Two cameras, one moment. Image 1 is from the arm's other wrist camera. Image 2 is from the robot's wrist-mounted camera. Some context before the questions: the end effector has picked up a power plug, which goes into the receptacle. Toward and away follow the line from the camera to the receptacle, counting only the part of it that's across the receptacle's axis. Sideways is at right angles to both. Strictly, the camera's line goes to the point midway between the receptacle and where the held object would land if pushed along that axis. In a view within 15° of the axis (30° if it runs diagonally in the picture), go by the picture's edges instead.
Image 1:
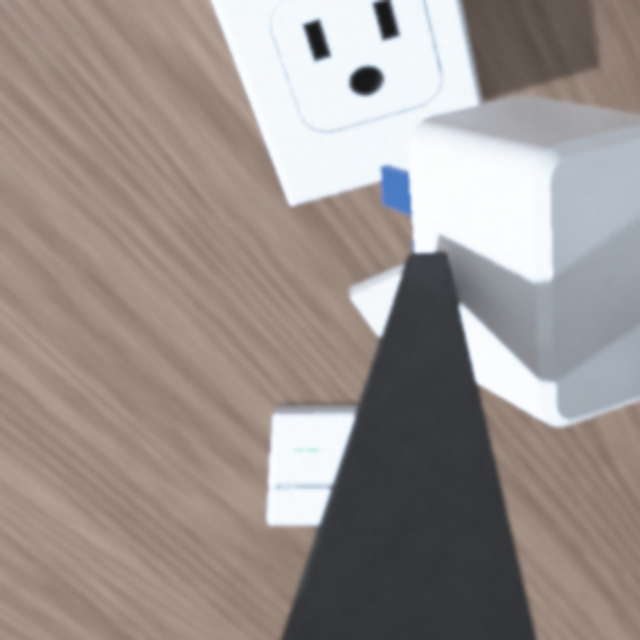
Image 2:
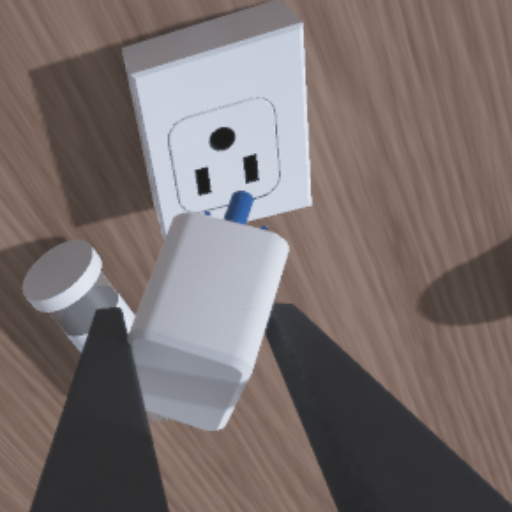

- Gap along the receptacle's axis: 37.6 mm
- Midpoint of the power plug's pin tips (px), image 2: (238, 212)
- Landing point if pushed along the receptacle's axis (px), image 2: (204, 138)
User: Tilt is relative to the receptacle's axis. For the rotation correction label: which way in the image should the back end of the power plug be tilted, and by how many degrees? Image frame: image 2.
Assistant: Right, 32°
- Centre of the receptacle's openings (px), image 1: (358, 54)
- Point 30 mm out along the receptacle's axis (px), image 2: (252, 217)
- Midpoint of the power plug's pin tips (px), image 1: (421, 206)
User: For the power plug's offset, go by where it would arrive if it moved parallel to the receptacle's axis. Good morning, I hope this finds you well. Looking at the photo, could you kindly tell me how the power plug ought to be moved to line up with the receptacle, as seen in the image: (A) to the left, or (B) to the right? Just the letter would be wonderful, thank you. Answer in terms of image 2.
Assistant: B
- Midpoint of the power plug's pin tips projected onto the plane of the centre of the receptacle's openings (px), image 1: (391, 81)
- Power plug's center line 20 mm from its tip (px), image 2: (213, 285)
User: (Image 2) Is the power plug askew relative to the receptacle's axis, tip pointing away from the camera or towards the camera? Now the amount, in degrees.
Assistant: 9 degrees towards
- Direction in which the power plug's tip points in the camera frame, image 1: [-0.39, -0.27, 0.88]
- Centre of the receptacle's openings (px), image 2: (224, 158)
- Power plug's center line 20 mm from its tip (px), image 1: (496, 234)
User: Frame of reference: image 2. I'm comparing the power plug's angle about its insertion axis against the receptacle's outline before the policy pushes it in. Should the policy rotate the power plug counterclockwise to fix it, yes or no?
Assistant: Yes.
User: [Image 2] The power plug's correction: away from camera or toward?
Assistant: Away from the camera.
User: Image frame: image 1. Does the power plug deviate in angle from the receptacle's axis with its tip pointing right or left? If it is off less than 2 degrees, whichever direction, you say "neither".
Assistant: Left
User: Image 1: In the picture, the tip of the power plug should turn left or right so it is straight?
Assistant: right
